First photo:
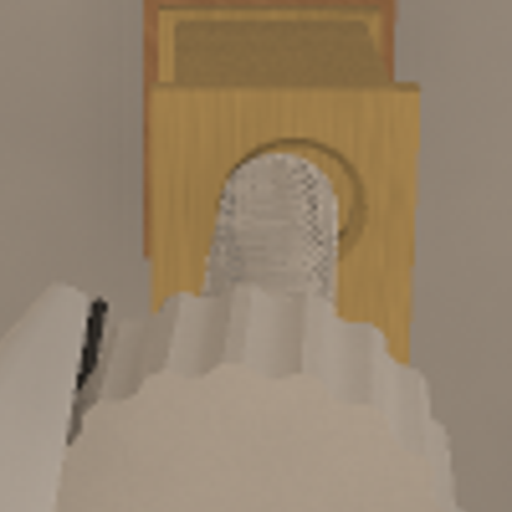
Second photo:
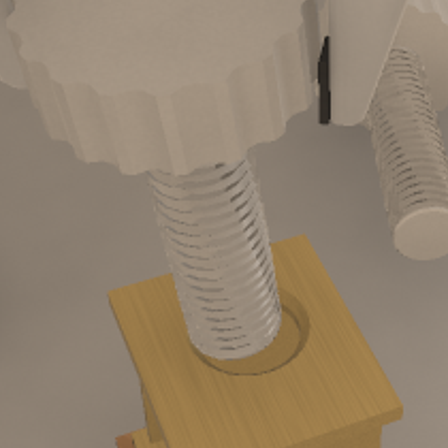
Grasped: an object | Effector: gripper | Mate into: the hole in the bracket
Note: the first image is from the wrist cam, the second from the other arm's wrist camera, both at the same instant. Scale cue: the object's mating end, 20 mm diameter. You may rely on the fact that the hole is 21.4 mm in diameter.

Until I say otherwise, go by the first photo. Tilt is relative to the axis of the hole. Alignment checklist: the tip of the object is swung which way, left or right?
right

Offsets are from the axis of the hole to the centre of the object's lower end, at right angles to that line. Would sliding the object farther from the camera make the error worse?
No

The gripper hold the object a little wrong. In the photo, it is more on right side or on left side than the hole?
Left side

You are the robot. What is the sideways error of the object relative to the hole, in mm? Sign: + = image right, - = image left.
-2.2 mm

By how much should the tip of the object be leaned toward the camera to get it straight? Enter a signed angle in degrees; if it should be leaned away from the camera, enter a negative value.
-2°
